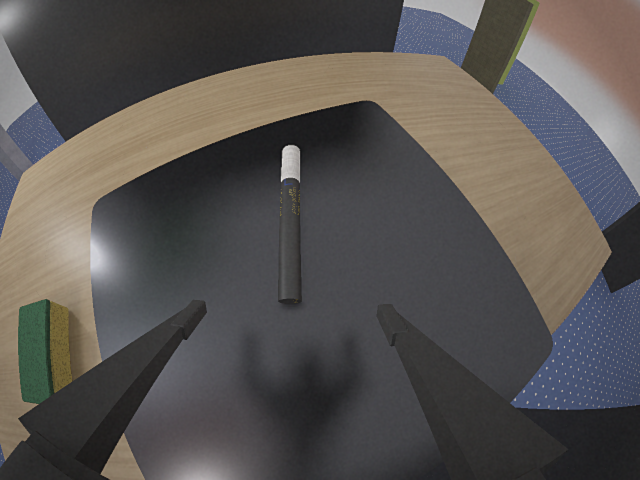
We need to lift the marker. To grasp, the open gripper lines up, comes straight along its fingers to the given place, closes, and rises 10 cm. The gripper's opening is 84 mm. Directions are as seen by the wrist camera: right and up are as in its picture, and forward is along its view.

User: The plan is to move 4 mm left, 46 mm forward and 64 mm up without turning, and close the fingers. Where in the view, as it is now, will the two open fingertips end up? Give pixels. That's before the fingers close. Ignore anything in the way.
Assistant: (228, 193) and (355, 194)

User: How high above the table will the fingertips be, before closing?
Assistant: 45 mm

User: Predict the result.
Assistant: The fingers miss it, and close on air.
